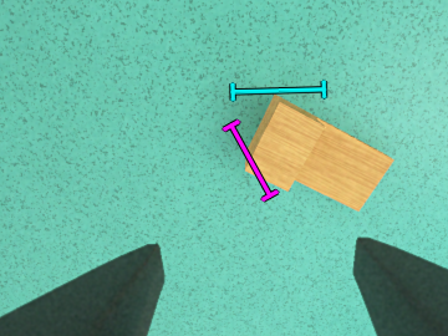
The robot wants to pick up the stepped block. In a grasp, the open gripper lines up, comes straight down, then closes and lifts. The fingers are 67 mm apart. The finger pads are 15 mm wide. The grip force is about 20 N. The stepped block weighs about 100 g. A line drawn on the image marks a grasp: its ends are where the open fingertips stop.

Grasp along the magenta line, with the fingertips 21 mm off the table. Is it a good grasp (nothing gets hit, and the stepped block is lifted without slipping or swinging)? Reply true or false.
false
